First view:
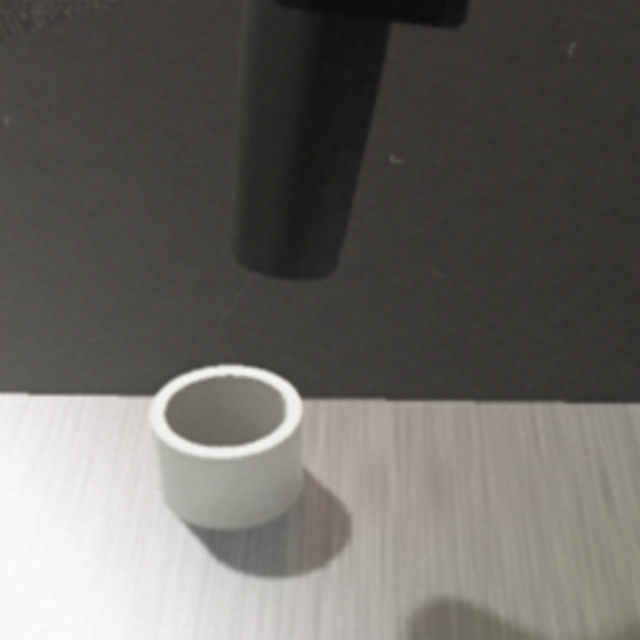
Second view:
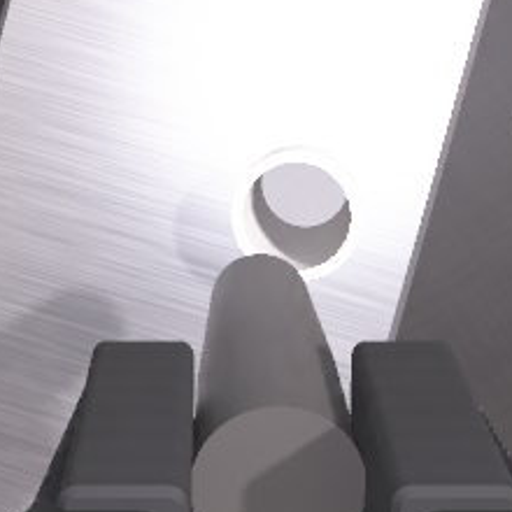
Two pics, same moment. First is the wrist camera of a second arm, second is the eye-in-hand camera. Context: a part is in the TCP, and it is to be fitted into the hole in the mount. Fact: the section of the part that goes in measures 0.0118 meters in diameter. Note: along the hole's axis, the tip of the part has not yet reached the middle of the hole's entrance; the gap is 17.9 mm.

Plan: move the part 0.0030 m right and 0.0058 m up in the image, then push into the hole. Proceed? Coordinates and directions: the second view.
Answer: Not yet. Swing the part's tail end 6° left and 11° up in the image, pivoting on its tip. Then make that move, and slide it straight in.

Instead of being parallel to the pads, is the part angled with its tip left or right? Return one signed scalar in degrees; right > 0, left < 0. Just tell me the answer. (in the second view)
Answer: 0
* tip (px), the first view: (284, 258)
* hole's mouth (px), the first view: (226, 409)
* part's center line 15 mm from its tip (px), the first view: (307, 88)
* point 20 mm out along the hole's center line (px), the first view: (212, 228)
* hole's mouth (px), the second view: (296, 216)
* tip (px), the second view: (259, 299)
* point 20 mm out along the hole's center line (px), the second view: (288, 245)
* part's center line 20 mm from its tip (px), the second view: (269, 396)
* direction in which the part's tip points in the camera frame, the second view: [0.00, -0.20, 0.98]
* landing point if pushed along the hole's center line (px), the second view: (270, 266)
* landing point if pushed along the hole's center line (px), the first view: (289, 418)
